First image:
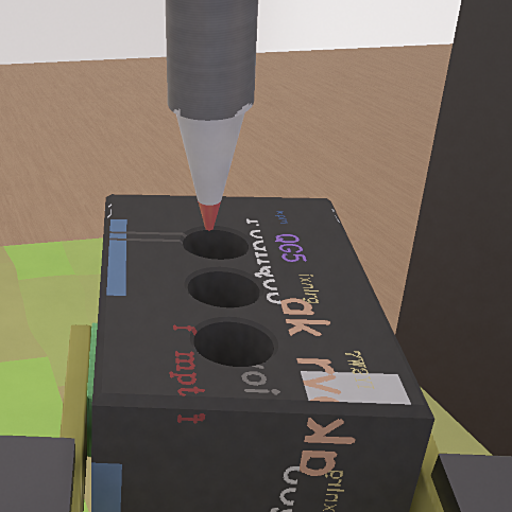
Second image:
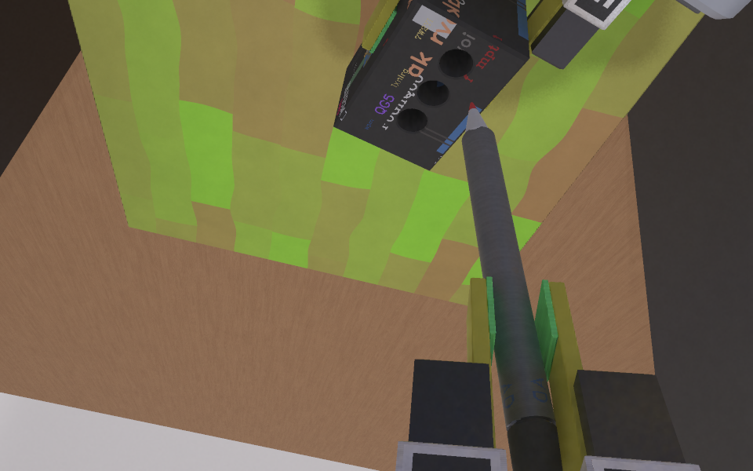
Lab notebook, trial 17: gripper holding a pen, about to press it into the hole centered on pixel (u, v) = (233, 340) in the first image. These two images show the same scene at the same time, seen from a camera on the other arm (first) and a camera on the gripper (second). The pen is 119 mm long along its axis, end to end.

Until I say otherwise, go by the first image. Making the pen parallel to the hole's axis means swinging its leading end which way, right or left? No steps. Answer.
left
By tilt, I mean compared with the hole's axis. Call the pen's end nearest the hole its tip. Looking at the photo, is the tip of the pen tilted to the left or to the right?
To the right.
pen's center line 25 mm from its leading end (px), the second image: (481, 155)
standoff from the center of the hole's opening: 19 mm
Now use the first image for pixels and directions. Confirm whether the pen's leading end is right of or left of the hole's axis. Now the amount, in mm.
5 mm left
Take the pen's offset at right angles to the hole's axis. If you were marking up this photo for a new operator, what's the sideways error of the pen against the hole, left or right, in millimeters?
Left, 5 mm
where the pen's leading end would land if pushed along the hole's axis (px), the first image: (198, 348)
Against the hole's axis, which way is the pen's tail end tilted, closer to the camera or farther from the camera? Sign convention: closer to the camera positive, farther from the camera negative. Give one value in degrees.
7
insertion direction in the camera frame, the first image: [0.02, 0.86, 0.51]
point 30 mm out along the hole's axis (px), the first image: (256, 142)
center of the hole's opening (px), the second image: (456, 64)
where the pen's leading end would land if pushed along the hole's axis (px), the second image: (472, 66)
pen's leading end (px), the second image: (471, 103)
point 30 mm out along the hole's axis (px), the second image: (453, 124)
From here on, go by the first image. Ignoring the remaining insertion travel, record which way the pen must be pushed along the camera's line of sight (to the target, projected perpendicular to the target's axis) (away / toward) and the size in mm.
Away, 3 mm
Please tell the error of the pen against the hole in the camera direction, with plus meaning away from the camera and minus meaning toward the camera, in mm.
-3 mm
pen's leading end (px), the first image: (209, 228)
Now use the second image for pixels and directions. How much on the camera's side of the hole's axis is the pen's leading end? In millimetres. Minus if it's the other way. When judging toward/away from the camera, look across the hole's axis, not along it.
-1
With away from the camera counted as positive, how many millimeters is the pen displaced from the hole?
1 mm
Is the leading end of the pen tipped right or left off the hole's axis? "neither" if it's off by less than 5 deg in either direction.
left
